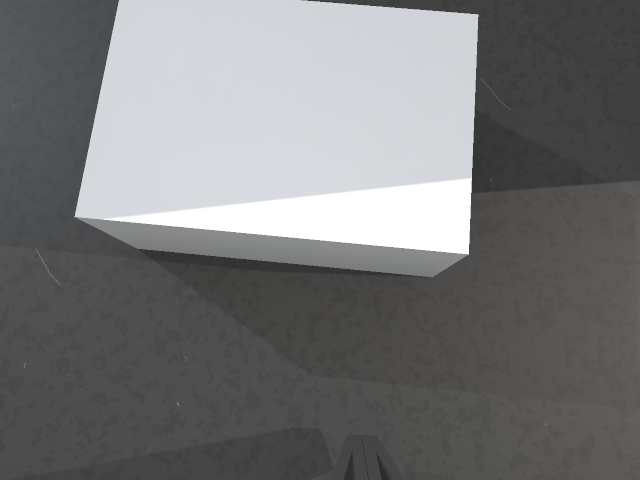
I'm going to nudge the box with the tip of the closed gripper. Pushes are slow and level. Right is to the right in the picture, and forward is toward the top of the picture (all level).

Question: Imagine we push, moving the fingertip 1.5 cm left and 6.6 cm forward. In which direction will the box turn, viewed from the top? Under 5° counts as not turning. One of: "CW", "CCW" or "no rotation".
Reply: no rotation

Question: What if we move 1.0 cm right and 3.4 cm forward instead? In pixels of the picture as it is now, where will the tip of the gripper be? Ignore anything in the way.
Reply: [396, 325]

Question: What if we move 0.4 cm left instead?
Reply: [345, 455]

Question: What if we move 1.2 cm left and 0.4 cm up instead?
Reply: [316, 459]

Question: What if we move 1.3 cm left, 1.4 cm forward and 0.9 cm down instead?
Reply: [313, 397]
